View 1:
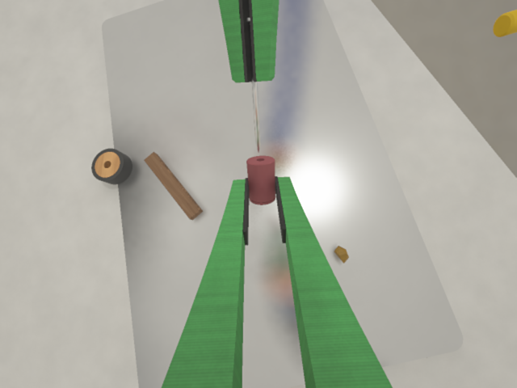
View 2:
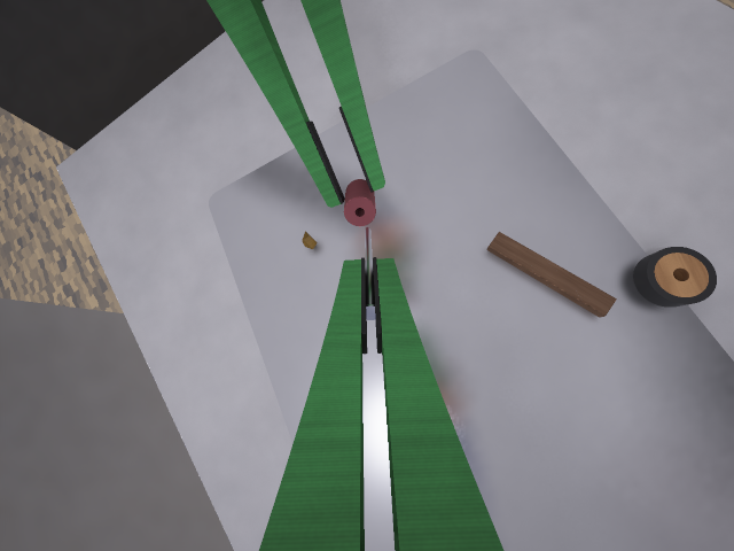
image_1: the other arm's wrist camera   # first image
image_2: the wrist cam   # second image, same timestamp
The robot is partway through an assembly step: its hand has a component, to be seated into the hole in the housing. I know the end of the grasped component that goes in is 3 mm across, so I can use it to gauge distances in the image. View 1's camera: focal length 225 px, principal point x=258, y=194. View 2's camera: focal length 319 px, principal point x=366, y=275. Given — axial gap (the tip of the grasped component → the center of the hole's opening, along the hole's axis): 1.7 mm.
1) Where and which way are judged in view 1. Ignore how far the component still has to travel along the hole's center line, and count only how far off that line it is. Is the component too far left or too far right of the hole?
left
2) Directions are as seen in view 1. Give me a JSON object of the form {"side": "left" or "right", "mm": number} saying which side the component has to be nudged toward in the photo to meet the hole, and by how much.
{"side": "right", "mm": 0.9}
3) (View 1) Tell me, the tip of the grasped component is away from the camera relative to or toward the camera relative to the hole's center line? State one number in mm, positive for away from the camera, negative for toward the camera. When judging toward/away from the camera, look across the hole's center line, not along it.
7.6
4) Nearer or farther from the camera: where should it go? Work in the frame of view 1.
nearer
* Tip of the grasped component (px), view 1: x=258, y=152
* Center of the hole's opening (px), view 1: x=260, y=159
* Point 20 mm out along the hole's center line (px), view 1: x=258, y=121
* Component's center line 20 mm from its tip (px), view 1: x=256, y=115
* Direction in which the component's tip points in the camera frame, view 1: [0.05, 0.89, 0.45]
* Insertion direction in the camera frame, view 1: [0.05, 0.89, 0.45]
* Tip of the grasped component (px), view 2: x=367, y=226
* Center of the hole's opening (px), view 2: x=359, y=212
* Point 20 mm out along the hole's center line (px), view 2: x=359, y=232
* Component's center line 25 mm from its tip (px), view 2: x=368, y=254
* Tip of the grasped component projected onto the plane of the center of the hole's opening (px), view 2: x=367, y=225
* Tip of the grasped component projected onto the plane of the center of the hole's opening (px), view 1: x=258, y=155
